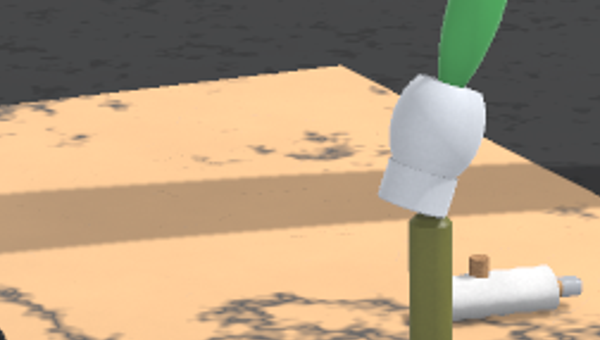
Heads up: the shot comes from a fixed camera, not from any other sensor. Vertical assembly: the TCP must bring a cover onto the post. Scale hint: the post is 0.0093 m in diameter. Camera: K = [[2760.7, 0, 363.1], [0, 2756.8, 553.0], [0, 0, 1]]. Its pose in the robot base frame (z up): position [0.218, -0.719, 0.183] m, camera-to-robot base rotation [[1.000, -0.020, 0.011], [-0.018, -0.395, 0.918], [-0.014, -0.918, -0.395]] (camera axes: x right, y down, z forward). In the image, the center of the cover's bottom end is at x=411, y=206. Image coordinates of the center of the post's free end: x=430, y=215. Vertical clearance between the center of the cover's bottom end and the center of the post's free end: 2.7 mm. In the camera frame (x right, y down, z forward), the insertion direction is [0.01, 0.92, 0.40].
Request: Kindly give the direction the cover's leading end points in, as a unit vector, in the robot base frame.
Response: [-0.32, -0.16, -0.93]

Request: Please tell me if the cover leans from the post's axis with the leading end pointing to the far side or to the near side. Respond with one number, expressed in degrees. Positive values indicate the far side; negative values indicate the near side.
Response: -10.2

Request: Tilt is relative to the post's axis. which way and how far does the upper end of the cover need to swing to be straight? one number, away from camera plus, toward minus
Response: -10.2°

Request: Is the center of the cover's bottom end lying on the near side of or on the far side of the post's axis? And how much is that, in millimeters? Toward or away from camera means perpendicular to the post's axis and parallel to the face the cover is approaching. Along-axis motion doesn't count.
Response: Near side, 2.5 mm

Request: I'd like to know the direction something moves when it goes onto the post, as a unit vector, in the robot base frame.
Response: [0.00, 0.00, -1.00]

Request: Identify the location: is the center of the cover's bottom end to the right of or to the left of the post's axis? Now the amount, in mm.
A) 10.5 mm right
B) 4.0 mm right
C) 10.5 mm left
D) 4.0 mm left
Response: D

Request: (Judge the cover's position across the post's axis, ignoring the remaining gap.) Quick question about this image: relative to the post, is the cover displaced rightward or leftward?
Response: It's displaced leftward.

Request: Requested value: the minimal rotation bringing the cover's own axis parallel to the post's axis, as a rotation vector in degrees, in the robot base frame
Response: [9, -19, 0]

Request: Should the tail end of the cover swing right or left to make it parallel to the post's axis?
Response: Left

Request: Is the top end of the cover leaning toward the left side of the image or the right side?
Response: Right side

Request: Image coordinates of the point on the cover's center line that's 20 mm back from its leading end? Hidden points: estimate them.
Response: x=441, y=114

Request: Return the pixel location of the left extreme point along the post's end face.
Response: x=415, y=215

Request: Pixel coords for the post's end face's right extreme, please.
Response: x=445, y=215

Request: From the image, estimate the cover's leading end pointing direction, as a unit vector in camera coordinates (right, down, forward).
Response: [-0.30, 0.93, 0.22]

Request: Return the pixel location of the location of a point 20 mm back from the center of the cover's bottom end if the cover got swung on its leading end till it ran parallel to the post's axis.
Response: x=410, y=113

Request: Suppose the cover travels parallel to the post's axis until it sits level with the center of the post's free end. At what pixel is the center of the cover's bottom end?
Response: x=411, y=219
